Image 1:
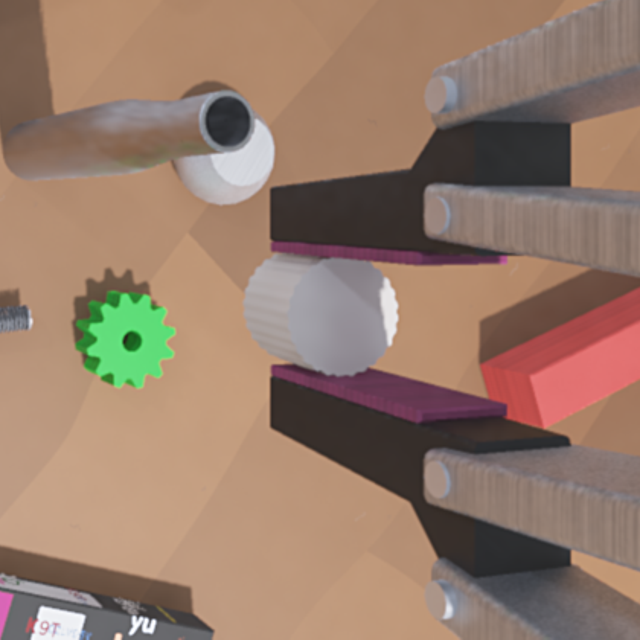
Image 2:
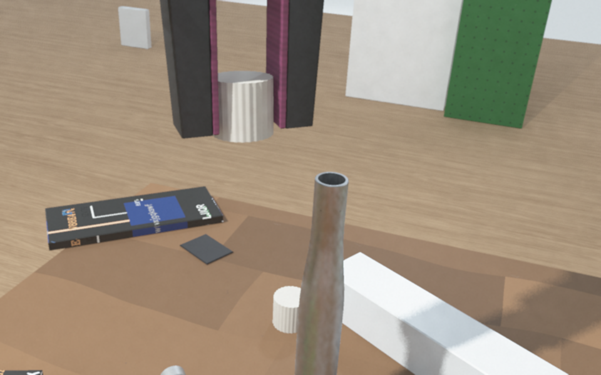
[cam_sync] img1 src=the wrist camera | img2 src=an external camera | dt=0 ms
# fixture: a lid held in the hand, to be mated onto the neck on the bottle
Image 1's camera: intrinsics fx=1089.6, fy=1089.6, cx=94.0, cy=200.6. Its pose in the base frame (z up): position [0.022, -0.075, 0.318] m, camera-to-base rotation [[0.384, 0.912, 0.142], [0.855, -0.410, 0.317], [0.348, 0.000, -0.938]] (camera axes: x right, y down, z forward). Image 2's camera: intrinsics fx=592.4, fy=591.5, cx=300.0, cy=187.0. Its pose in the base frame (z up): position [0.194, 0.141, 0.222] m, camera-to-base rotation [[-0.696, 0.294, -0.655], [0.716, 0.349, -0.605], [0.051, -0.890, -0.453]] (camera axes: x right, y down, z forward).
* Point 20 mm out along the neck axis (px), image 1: (280,113)
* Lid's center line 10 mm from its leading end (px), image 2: (242,102)
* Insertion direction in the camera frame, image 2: [-0.05, 0.89, 0.45]

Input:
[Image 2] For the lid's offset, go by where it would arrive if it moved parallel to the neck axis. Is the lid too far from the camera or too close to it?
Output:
Too close to the camera, by 14.1 mm.

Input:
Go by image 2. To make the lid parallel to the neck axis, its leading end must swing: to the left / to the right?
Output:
Left

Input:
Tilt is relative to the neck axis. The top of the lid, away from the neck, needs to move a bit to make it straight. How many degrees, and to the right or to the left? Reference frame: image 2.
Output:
2.2° to the right

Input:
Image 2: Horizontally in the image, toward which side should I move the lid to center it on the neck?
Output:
The right.

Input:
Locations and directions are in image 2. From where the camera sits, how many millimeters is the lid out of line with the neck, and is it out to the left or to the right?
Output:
30.4 mm, to the left
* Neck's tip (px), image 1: (228,121)
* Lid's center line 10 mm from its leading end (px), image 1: (320,310)
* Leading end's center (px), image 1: (294,305)
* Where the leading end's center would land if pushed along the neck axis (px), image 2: (242,193)
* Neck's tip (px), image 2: (331,178)
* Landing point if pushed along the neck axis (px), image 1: (236,295)
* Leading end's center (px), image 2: (242,133)

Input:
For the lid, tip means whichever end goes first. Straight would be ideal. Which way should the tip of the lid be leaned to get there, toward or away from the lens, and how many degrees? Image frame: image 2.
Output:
Away from the lens, 5.1°

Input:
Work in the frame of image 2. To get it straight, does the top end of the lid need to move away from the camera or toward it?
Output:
Toward
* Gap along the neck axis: 21.5 mm
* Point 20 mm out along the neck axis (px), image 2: (336,126)
